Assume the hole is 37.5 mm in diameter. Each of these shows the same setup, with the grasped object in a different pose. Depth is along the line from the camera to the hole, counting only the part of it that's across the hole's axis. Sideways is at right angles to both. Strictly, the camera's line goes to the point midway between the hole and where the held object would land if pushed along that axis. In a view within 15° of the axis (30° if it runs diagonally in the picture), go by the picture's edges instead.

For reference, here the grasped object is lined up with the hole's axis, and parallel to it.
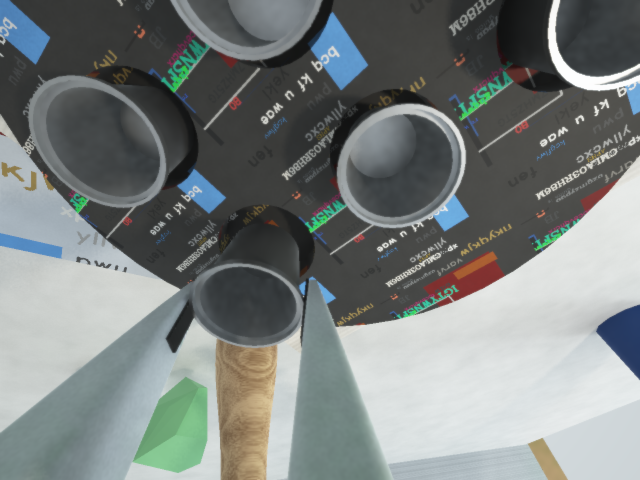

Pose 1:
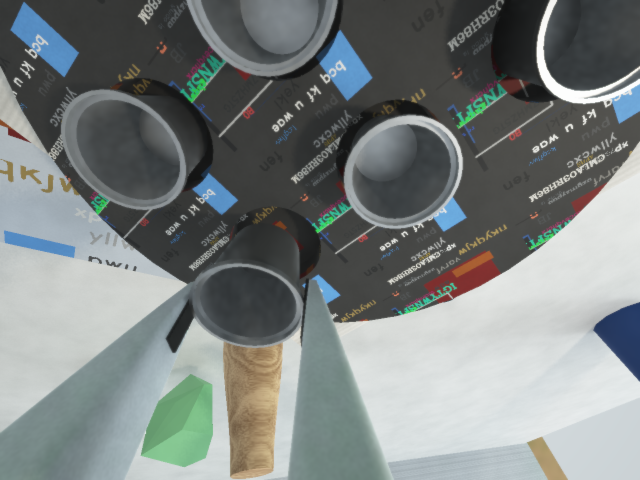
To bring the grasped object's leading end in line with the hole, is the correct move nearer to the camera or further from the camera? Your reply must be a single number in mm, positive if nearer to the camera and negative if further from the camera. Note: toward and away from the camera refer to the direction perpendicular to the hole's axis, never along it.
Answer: -2.5

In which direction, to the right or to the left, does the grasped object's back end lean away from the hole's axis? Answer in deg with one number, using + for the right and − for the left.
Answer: -0.2

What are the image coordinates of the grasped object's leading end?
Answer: (265, 252)

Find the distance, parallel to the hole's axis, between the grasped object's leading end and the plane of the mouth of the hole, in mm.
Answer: 8.3 mm

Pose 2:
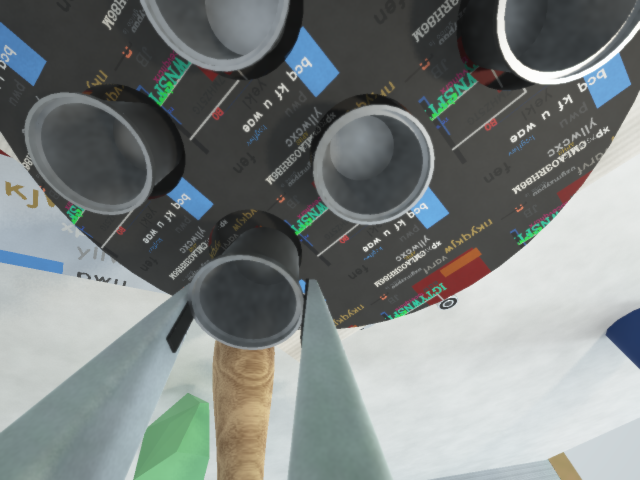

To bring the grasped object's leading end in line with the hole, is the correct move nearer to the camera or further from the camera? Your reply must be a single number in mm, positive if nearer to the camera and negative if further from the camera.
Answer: -2.5

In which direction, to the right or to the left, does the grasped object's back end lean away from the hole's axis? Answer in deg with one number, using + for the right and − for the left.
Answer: -1.2

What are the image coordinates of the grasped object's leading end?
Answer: (265, 257)

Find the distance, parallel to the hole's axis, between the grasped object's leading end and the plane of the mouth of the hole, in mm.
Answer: 4.8 mm

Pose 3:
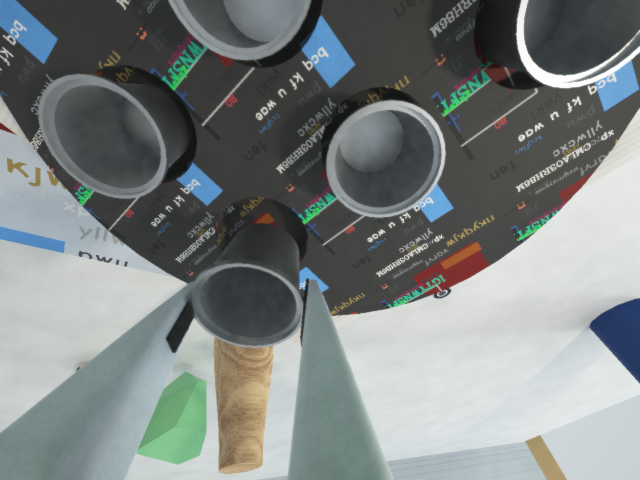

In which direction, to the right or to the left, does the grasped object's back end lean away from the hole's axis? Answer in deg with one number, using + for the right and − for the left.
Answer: -0.2

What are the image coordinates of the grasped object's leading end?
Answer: (265, 252)

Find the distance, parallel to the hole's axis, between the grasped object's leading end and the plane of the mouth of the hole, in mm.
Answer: 9.3 mm

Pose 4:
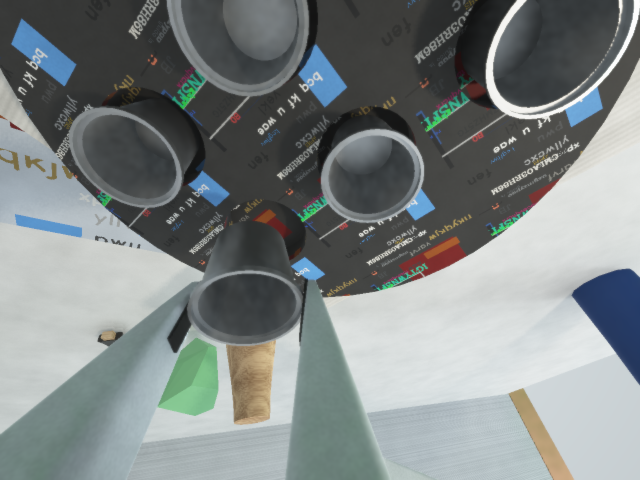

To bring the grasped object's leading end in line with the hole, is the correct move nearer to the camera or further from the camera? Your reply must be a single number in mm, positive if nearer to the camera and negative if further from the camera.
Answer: -9.7

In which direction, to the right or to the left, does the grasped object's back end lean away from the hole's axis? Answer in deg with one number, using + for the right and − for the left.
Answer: 9.3

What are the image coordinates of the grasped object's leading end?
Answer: (251, 248)

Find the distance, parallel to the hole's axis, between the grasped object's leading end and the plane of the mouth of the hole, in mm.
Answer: 22.5 mm

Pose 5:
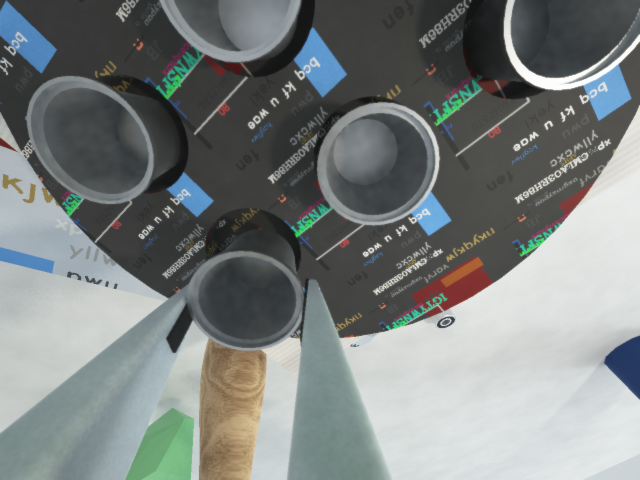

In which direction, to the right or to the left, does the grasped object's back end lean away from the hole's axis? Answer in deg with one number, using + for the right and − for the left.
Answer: 1.7

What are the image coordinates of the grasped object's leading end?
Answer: (261, 260)

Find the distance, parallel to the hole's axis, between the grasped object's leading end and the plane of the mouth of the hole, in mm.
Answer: 2.3 mm
